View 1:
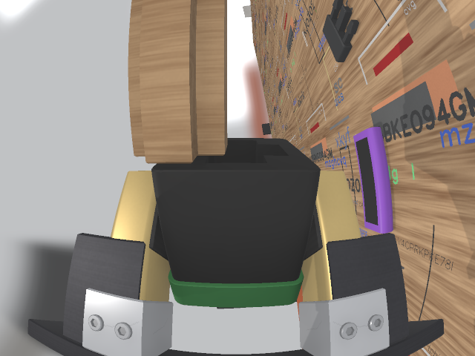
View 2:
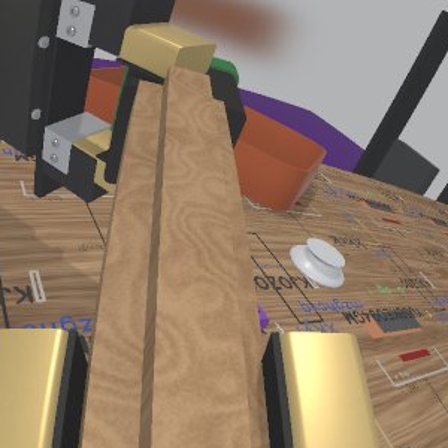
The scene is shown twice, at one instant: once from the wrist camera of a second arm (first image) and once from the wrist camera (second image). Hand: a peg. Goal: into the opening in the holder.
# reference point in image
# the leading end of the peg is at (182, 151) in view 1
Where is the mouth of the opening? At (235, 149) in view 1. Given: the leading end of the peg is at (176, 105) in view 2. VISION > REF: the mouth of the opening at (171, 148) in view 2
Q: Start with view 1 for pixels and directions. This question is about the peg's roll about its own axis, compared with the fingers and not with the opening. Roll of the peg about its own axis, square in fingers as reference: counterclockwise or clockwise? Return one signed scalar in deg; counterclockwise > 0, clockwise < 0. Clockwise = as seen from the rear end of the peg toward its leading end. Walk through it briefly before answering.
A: Across its leading end, its midline runs from (144, 152) to (224, 150)
Square in the fingers, that would run from (140, 154) to (223, 148)
So it's rolled about 16° clockwise
Final answer: -16
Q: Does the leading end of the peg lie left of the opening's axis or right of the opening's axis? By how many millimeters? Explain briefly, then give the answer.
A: Leading end at (182, 151), opening at (235, 149)
Gap along the axis ≈ 0.1 mm
Pushed straight in, it lands at (182, 151)
Its miss has a component of 54.0 px left
Scale that way ≈ 3.25 px/mm
Offset = 54.0 / 3.25 = 16.6 mm
Final answer: Left, 16.6 mm
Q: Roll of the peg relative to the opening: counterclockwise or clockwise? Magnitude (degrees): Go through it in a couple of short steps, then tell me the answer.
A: Across its leading end, its midline runs from (144, 152) to (224, 150)
Matched to the opening, that would run from (143, 152) to (224, 150)
So it's rolled about 1° clockwise
Final answer: Clockwise, 1°
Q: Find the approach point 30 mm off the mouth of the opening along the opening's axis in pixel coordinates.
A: (235, 52)
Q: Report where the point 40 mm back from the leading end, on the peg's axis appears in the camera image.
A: (179, 22)
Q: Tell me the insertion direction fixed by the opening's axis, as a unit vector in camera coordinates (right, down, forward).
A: [0.00, 0.94, 0.35]
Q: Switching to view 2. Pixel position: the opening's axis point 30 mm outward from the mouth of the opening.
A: (169, 199)
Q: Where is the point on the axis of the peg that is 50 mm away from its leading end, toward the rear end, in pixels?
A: (175, 196)
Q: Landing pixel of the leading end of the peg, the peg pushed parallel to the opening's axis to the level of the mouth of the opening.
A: (176, 105)
